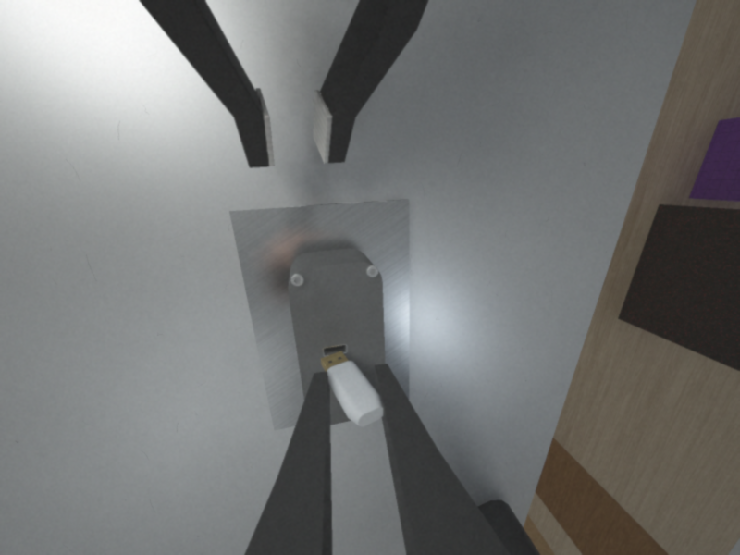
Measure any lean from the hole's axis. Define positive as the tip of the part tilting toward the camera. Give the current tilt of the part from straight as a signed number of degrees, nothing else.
2.6
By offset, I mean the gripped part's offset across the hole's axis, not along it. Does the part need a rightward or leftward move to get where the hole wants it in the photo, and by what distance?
Rightward, 2.7 mm
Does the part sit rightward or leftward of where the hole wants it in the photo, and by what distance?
Leftward, 2.7 mm
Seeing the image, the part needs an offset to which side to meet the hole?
The right
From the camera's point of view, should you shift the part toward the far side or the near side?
The near side
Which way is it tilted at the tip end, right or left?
left
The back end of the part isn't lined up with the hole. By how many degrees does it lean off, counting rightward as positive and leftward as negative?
+15.1°
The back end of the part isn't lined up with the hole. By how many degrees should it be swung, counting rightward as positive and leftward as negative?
-15.1°
